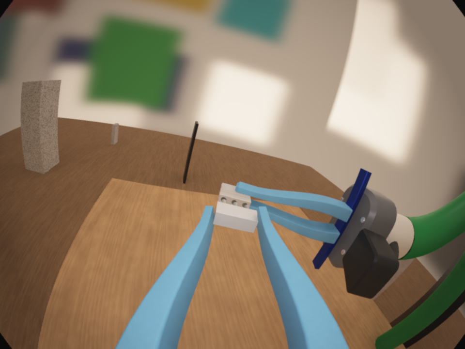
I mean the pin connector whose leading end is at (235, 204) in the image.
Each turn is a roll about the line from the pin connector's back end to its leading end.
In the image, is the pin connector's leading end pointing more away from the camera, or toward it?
Away

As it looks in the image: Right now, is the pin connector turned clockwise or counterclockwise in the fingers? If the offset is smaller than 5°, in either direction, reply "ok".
Clockwise

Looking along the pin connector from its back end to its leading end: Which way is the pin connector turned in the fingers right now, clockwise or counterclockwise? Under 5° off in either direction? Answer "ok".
Clockwise
